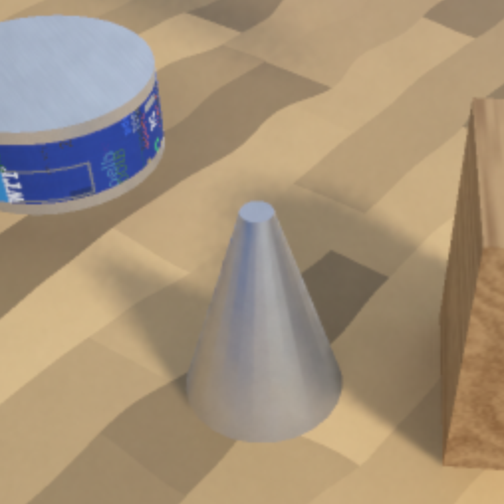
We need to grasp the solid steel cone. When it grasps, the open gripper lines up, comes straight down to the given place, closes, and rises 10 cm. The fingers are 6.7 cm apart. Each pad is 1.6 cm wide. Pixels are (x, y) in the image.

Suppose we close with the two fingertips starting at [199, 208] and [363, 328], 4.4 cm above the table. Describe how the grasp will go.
It's held firmly, and lifts cleanly.
